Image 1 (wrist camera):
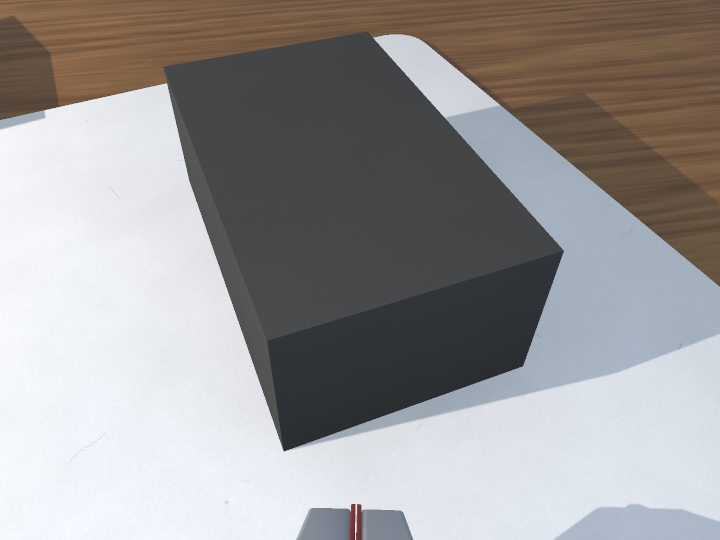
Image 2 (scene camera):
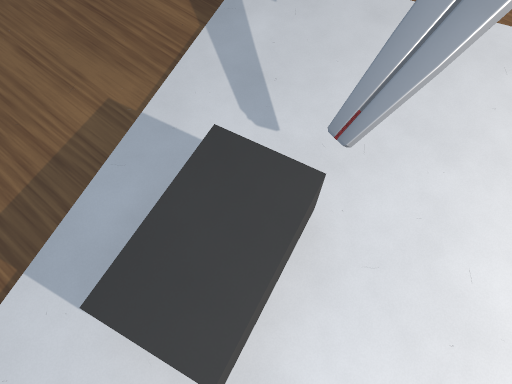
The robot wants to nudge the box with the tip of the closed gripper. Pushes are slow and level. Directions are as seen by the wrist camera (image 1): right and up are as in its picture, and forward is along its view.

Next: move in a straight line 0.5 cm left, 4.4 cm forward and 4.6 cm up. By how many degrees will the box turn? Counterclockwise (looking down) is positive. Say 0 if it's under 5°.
0

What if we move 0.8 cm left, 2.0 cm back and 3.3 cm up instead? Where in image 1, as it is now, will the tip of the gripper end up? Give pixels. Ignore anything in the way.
(288, 331)

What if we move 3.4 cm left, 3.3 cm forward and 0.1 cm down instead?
(195, 467)
